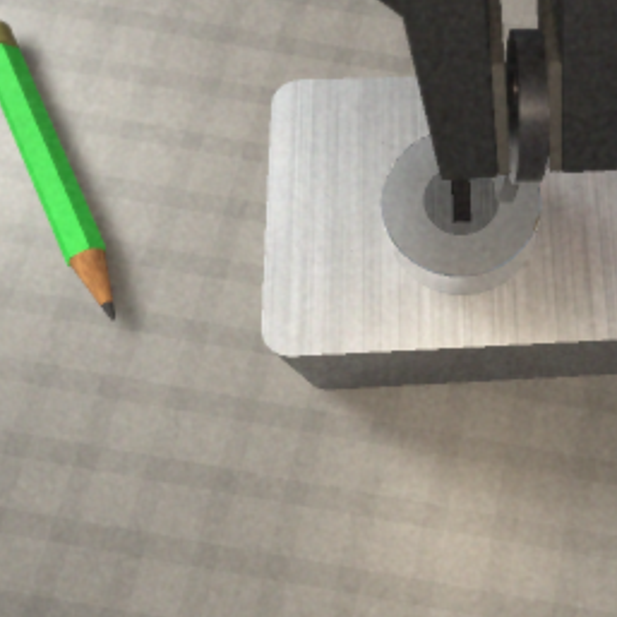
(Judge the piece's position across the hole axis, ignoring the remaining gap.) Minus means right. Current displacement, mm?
-7.7 mm
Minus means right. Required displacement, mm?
7.7 mm
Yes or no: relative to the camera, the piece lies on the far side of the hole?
No
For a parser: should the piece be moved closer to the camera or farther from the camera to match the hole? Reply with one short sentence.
It should be moved farther from the camera.
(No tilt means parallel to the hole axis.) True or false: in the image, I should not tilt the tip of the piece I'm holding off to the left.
True
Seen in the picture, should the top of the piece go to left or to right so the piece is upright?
left
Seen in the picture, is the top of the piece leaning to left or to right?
right
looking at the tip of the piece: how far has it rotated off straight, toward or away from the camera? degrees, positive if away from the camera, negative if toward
+5°
